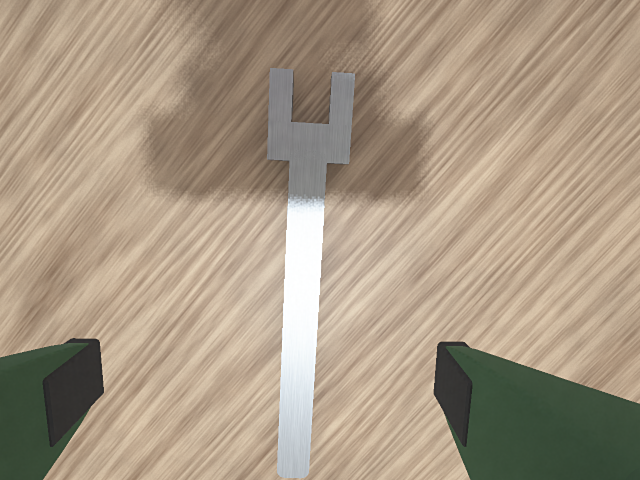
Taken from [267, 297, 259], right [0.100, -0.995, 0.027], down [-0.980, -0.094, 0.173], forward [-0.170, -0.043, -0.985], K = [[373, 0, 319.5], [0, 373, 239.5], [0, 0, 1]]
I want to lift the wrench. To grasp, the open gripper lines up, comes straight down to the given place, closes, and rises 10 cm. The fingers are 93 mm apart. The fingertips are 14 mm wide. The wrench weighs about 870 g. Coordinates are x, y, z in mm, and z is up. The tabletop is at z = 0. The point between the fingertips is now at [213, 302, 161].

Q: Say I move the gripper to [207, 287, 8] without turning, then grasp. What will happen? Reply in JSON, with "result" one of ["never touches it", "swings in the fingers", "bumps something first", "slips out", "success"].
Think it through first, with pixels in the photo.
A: Open fingertips: [247, 262] and [382, 264]
Their height above the table: 8 mm
Way in: clear.
The fingers overlap it by 6 mm from their tips.
Width at the pads: 24 mm
Once gripped, the pads press on it head-on.
Weight: about 870 g
Center of mass: [302, 272], 7 mm horizontally from the middle of where it's gripped
The pads can hold that.
Answer: {"result": "success"}

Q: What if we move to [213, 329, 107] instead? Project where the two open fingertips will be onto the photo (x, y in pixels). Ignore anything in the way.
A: [109, 295] and [331, 298]

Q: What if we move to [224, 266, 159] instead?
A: [238, 335] and [559, 337]

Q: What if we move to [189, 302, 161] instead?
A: [102, 442] and [422, 443]

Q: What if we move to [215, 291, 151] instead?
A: [160, 345] and [461, 348]
